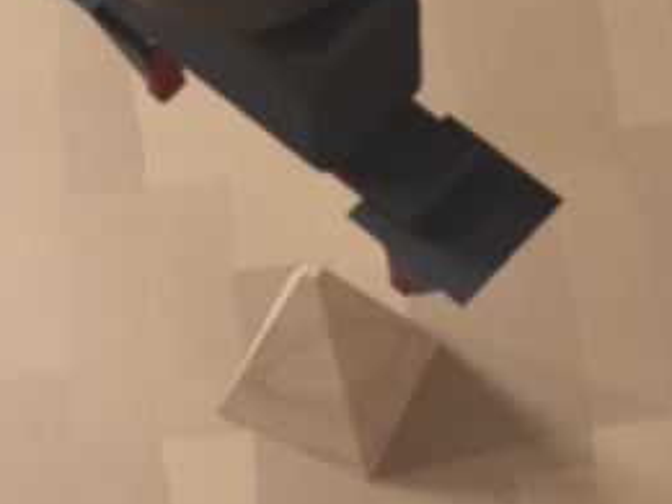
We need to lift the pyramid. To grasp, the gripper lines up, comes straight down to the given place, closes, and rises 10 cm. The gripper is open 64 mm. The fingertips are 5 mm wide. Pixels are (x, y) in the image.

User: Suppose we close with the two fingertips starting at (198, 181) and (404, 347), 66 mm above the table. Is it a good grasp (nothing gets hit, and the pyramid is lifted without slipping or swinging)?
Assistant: No.
